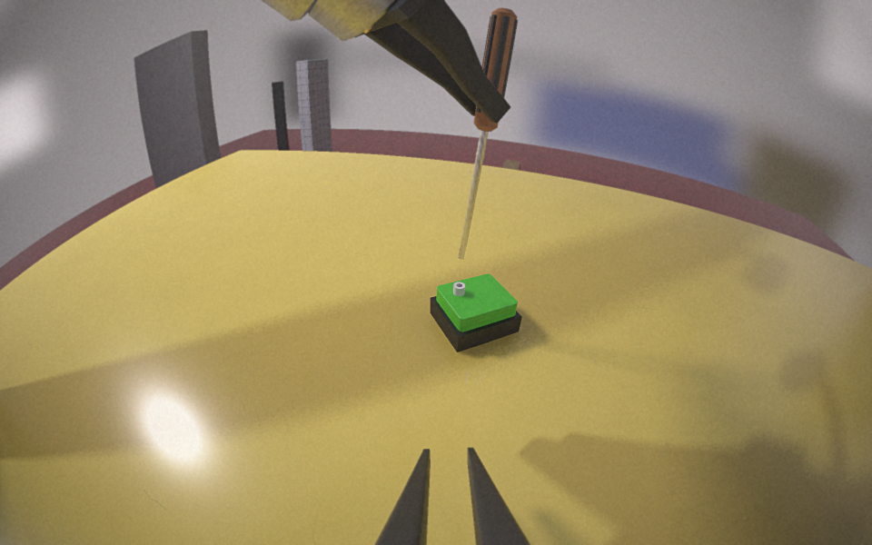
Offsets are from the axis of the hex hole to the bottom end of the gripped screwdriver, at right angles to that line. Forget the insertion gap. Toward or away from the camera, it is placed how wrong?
Too much toward the camera
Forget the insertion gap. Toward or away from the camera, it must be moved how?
Away from the camera
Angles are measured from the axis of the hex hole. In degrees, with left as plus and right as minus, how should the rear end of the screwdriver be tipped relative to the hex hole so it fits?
+6°
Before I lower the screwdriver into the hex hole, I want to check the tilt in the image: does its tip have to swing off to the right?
Yes
